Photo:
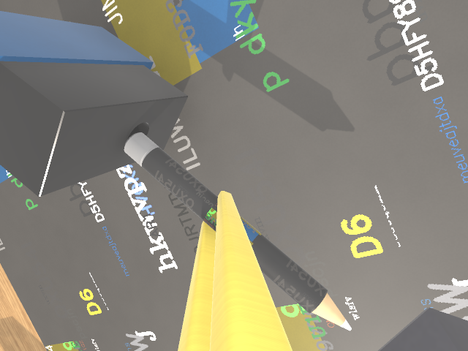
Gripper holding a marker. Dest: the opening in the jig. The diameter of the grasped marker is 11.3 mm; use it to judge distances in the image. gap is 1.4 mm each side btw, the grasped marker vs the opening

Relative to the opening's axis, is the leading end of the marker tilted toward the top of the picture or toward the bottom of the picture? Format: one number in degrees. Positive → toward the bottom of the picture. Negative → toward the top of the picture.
-4
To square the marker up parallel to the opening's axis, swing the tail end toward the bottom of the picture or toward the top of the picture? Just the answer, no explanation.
Up
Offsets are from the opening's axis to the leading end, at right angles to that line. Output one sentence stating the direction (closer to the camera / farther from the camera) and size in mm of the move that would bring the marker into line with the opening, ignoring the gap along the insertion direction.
Move it 5.1 mm farther from the camera.
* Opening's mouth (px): (138, 135)
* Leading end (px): (132, 141)
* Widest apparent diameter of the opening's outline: 31 px
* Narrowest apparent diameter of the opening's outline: 15 px
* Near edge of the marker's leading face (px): (128, 138)
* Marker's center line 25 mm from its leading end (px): (174, 177)
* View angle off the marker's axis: 63 degrees
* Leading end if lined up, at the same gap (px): (141, 138)
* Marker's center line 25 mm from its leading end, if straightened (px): (176, 174)
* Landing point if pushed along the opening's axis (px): (128, 138)
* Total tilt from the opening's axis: 4 degrees
